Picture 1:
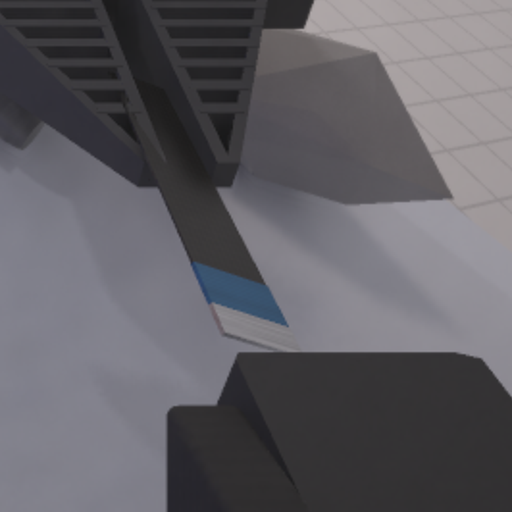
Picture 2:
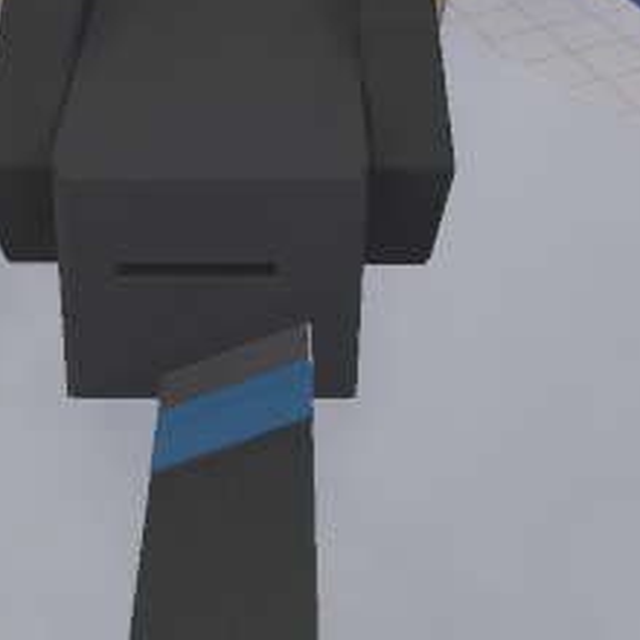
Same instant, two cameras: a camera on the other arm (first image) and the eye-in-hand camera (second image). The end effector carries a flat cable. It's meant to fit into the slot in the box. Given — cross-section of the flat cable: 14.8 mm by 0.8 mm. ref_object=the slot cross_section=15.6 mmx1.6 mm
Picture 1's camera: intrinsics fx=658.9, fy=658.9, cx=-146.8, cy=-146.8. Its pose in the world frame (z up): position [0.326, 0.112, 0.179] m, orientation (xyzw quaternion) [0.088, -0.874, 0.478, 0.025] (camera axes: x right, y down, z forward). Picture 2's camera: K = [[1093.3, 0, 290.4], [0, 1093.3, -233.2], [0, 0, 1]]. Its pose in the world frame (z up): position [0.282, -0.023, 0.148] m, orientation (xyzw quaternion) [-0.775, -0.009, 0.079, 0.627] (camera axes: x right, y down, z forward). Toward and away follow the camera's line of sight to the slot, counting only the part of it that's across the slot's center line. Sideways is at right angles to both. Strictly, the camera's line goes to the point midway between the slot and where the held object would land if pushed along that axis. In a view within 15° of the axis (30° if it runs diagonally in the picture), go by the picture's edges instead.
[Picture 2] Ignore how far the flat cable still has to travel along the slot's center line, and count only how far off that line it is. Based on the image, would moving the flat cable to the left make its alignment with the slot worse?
No
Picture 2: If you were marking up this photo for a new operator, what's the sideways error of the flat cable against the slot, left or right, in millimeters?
Right, 4.2 mm
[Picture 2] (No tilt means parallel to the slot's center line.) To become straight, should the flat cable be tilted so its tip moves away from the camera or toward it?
It should be tilted so its tip moves toward the camera.
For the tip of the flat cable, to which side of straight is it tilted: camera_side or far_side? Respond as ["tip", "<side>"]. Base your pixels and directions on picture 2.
["tip", "far_side"]
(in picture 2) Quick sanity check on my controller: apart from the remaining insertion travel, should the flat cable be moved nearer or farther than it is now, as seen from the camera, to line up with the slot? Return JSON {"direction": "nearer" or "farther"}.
{"direction": "nearer"}
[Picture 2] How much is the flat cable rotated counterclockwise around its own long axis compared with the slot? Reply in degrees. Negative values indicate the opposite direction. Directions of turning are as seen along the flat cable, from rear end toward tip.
26
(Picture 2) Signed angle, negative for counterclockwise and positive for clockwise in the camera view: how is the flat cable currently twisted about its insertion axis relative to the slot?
-26°
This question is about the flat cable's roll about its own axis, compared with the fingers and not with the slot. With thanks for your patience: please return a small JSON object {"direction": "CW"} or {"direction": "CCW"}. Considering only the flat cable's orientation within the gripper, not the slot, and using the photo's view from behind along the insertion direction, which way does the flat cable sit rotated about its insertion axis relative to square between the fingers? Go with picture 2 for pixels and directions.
{"direction": "CCW"}
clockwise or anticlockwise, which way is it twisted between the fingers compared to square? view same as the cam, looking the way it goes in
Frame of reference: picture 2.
anticlockwise
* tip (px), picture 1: (263, 346)
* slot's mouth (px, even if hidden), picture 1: (330, 401)
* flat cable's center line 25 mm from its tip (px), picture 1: (188, 188)
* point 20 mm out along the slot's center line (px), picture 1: (248, 255)
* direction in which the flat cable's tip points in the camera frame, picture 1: [-0.01, 0.47, -0.88]
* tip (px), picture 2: (236, 352)
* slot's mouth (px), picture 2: (196, 272)
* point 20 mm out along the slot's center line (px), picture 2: (180, 464)
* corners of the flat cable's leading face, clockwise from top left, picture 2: (162, 376), (307, 322), (311, 328), (166, 382)
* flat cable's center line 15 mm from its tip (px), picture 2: (227, 505)
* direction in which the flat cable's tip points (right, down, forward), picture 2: [0.00, -0.29, 0.96]
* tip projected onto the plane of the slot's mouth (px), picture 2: (238, 287)
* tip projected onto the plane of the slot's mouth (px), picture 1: (296, 409)
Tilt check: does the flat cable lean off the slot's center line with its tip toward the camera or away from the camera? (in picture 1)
away
